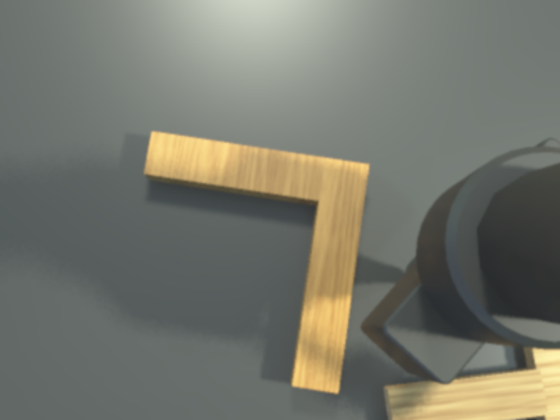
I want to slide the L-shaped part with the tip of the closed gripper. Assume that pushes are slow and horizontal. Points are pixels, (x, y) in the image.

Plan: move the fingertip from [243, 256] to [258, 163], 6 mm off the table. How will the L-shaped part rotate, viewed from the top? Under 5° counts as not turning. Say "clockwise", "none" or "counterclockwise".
clockwise
